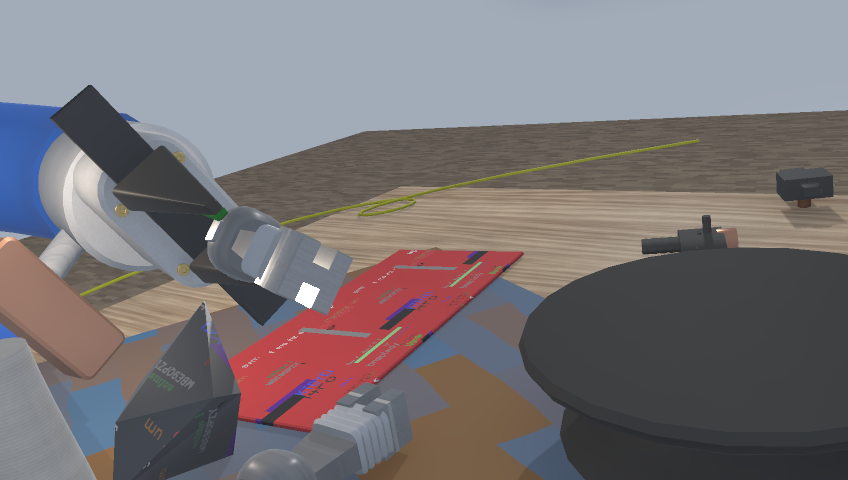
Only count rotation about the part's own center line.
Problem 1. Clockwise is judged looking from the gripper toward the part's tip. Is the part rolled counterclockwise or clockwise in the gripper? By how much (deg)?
20 degrees clockwise
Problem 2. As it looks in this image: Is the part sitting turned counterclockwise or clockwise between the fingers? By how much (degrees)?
20 degrees counterclockwise
